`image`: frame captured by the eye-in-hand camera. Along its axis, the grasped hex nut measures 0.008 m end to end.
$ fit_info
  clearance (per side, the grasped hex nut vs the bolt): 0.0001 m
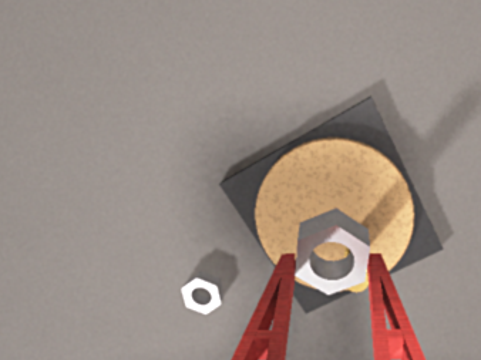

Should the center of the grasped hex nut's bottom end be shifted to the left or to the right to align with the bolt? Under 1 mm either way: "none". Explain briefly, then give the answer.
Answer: Leading end at [332, 242], bolt at [356, 281]
Gap along the axis ≈ 56.3 mm
Pushed straight on, it lands at [337, 179]
Its miss has a component of 20.3 px to the left
Scale that way ≈ 2.79 px/mm
Offset = 20.3 / 2.79 = 7.3 mm
=> right
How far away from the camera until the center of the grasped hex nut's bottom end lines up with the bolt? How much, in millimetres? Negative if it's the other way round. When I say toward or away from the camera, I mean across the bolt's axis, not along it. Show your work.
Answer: Leading end at [332, 242], bolt at [356, 281]
Gap along the axis ≈ 56.3 mm
Pushed straight on, it lands at [337, 179]
Its miss has a component of 101.4 px nearer to the camera
Scale that way ≈ 2.63 px/mm
Offset = 101.4 / 2.63 = 38.6 mm
=> 38.6
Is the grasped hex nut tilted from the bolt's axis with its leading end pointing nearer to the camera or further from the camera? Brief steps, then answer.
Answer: If it were straight, the grasped hex nut would be seen about 22° from end-on
It's seen about 30° from end-on
Its back end leans 30 - 22 = 8° further from the camera, so its leading end points nearer to the camera
=> nearer
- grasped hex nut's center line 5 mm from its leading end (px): [332, 253]
